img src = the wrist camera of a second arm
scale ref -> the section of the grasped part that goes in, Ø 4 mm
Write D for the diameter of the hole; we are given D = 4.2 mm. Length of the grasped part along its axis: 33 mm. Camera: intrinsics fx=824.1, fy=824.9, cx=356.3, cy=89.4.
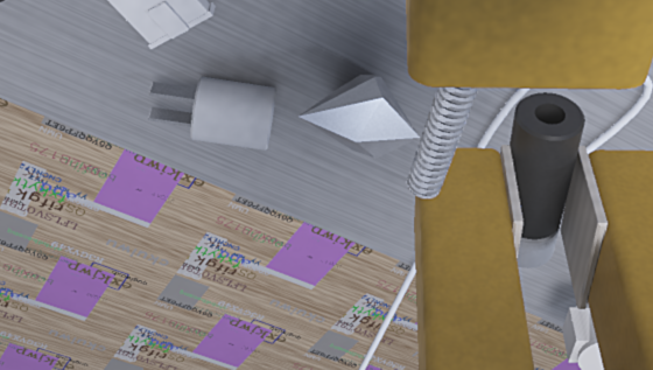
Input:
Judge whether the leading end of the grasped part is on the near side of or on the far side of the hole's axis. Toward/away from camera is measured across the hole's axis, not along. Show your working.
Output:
Tip at (423, 186), hole at (550, 113)
Gap along the axis ≈ 9.9 mm
Pushed straight in, it lands at (419, 241)
Its miss has a component of 145.3 px to the near side
Scale that way ≈ 5.72 px/mm
Offset = 145.3 / 5.72 = 25.4 mm
Answer: near side
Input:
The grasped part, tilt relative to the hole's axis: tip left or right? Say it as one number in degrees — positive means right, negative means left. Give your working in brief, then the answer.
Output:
Tip at (423, 186)
10 mm back along its center line: (445, 122)
If it were straight, that would be at (427, 121)
The difference has a component of 18.2 px right
At about 9.75 px/mm, that's 18.2 / 9.75 = 1.9 mm
Its tail end leans asin(1.9 / 10) = 11° that way, so its tip points left
Answer: -11
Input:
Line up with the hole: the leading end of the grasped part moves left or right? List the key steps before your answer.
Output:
Tip at (423, 186), hole at (550, 113)
Gap along the axis ≈ 9.9 mm
Pushed straight in, it lands at (419, 241)
Its miss has a component of 110.6 px left
Scale that way ≈ 7.89 px/mm
Offset = 110.6 / 7.89 = 14.0 mm
Answer: right
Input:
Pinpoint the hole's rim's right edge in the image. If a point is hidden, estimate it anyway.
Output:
(565, 116)
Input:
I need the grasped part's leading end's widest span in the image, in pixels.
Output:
35
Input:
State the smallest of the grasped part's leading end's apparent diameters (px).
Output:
25
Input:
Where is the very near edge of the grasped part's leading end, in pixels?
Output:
(420, 198)
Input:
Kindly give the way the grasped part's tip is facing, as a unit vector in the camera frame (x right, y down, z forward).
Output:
[-0.18, 0.73, 0.66]
